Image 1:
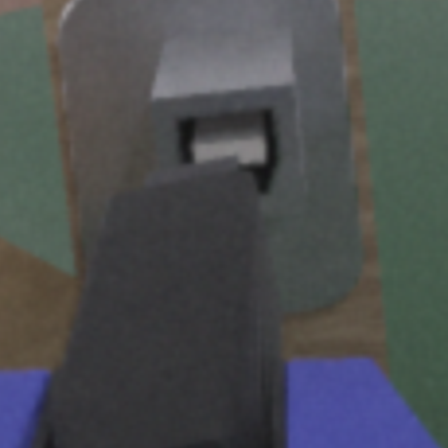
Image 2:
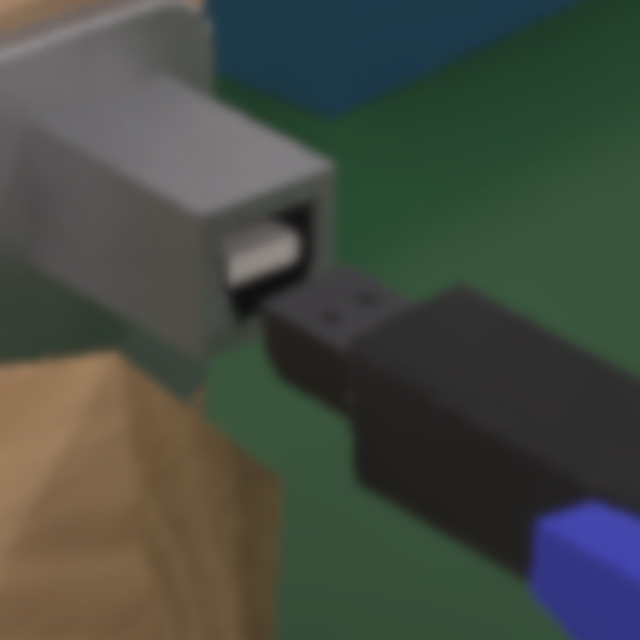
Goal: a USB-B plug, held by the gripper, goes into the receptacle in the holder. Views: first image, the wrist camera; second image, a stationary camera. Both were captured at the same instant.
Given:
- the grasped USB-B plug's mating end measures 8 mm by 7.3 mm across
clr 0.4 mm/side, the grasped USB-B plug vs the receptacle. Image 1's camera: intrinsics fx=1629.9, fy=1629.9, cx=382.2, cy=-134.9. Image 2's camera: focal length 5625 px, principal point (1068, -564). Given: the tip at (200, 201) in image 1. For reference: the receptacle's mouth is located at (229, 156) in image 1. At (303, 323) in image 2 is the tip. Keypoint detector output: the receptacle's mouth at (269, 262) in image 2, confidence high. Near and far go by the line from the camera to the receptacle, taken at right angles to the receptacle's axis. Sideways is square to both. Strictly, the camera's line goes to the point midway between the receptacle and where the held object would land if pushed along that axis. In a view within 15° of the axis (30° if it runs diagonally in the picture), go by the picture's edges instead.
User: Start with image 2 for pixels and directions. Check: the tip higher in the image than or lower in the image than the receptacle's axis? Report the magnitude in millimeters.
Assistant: lower, 3 mm

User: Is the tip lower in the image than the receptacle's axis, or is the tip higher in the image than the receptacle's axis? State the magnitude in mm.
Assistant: lower, 3 mm

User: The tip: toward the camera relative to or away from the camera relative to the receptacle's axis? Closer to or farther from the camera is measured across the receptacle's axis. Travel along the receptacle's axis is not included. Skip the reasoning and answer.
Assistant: toward

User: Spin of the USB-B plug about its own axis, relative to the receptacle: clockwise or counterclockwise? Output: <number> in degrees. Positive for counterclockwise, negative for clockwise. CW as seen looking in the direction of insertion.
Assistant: +5.6

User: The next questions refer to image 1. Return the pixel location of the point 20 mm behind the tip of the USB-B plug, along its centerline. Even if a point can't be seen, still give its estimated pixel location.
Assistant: (190, 295)

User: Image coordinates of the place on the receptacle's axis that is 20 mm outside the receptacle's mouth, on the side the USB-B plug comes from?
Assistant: (223, 237)

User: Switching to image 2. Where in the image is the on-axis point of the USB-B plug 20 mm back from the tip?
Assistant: (478, 421)

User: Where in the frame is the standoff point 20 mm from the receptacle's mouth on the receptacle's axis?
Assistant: (440, 357)

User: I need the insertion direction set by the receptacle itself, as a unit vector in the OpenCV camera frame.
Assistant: [-0.72, -0.26, 0.64]

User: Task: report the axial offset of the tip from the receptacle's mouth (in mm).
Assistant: 7 mm

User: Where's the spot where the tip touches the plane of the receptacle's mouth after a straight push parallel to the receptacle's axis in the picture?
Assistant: (243, 290)

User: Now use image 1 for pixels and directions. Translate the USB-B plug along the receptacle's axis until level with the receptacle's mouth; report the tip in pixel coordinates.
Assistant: (204, 174)
